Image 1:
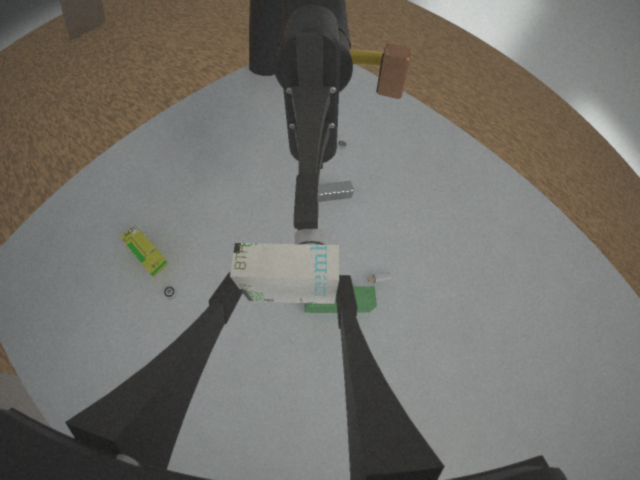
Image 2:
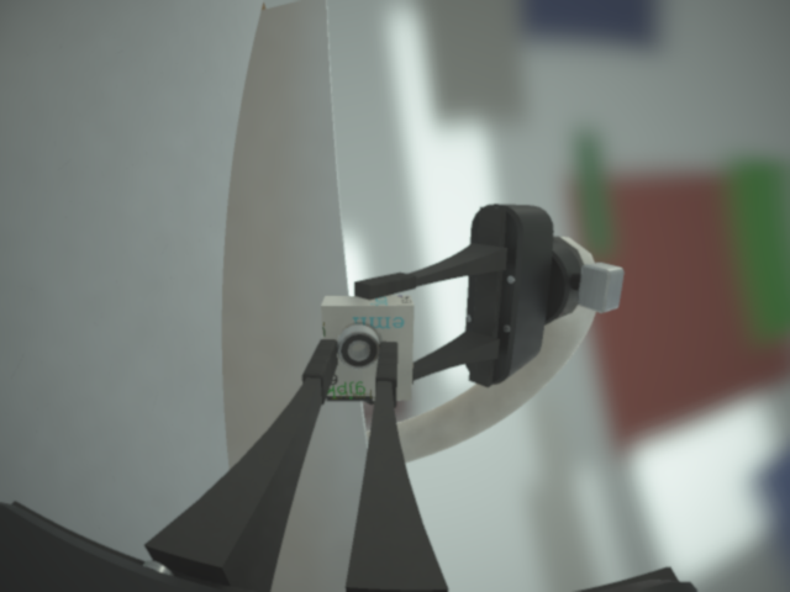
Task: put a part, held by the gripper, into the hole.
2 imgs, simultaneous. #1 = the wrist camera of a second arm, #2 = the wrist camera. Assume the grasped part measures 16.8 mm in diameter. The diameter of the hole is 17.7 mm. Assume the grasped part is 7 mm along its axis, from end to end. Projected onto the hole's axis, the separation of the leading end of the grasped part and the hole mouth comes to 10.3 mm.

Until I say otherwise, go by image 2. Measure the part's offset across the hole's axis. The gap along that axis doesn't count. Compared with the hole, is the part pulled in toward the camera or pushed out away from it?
Pulled in
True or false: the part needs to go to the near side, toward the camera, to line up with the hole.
False
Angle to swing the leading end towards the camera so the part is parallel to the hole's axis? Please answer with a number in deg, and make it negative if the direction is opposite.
-2.5
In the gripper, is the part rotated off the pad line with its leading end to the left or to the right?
Left
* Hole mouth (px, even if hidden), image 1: x=302, y=264
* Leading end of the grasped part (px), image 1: x=310, y=246
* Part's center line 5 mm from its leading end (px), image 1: x=310, y=237
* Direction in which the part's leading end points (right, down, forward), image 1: [0.03, 0.93, -0.37]
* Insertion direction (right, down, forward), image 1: [-0.02, 0.90, -0.44]
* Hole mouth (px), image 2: x=360, y=343
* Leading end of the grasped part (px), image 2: x=358, y=343
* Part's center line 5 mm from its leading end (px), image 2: x=358, y=349
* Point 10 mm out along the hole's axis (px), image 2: x=359, y=352
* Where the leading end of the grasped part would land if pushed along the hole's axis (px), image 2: x=358, y=334
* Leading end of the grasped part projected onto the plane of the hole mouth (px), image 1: x=309, y=264
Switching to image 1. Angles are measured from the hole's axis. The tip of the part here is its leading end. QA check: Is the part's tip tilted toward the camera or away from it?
The tip is tilted 4.4° away from the camera.
